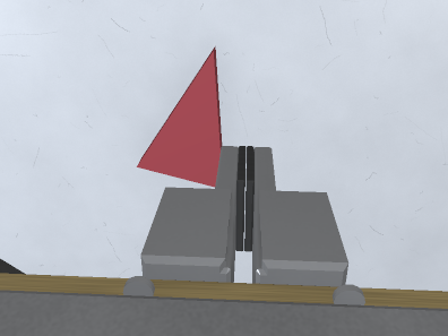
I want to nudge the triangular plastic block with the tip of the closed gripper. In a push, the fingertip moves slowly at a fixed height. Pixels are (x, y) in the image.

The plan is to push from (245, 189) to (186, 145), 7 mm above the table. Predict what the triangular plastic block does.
It slides, and turns clockwise by about 25° (seen from above).
